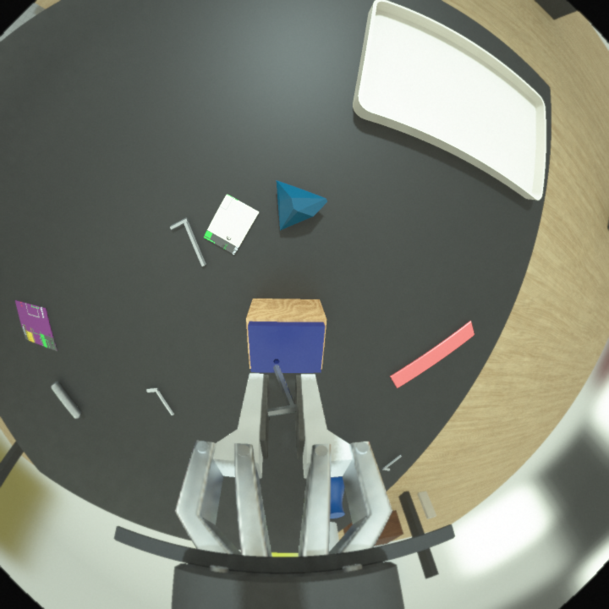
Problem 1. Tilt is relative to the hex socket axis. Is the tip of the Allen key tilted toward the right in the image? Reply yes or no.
no
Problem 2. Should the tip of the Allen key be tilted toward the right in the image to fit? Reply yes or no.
yes
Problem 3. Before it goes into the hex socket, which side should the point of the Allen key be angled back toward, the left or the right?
It should be angled back toward the right.
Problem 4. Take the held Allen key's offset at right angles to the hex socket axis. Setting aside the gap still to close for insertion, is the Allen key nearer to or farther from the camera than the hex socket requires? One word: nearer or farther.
nearer
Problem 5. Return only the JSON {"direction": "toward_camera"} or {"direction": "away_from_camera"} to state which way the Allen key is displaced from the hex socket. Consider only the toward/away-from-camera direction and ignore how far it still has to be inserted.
{"direction": "toward_camera"}
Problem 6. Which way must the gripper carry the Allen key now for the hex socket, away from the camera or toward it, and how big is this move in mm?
Away from the camera, 4 mm.
